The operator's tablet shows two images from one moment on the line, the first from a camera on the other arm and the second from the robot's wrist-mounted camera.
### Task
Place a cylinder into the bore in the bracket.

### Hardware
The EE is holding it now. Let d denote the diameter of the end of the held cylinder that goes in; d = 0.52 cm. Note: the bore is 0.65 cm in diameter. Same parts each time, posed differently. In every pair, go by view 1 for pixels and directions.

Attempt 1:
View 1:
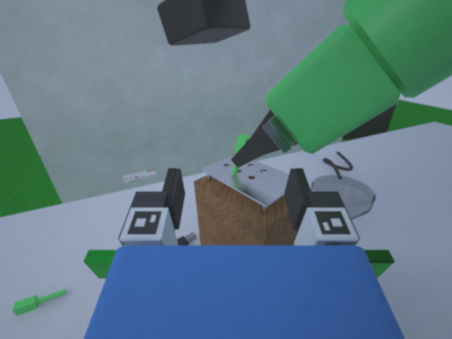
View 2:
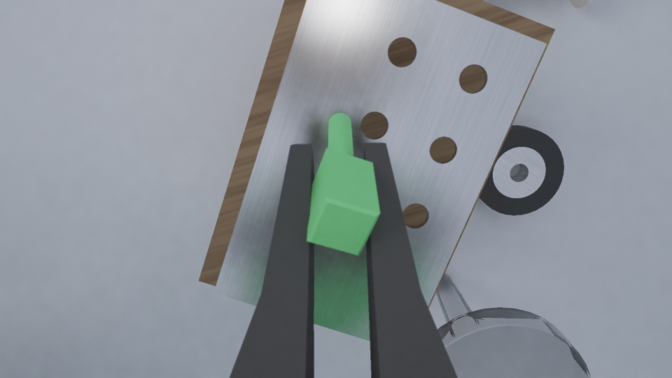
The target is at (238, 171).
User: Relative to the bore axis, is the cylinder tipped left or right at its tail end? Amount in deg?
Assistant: right, 14°
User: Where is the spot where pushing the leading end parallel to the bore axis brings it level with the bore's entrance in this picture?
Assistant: (234, 174)
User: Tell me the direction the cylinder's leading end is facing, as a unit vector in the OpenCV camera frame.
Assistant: [-0.22, 0.76, 0.61]

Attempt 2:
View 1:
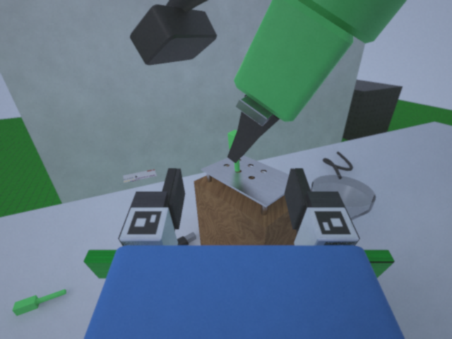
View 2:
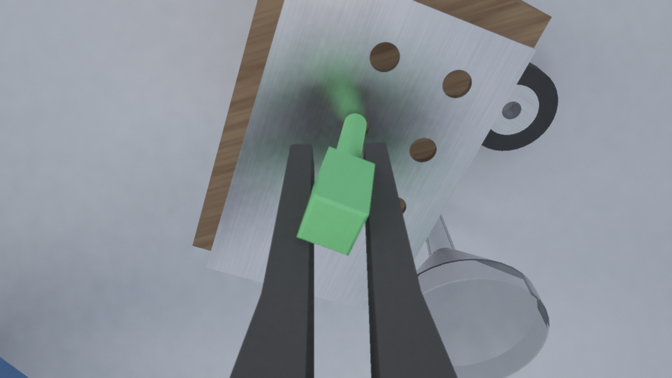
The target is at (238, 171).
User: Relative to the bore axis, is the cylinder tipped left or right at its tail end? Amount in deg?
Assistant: left, 3°
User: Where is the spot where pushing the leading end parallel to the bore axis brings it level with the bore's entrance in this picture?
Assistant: (237, 170)
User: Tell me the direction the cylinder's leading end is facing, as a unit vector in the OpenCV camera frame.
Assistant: [0.08, 0.80, 0.60]

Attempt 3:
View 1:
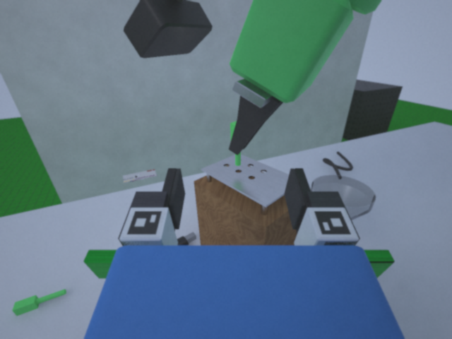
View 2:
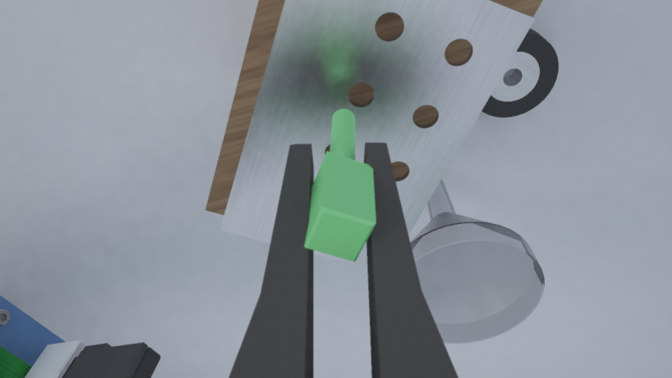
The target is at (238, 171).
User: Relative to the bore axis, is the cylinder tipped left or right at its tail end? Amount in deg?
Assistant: left, 1°
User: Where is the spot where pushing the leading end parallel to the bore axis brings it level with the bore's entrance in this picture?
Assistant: (237, 173)
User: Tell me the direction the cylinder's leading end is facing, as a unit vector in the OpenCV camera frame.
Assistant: [0.03, 0.84, 0.54]
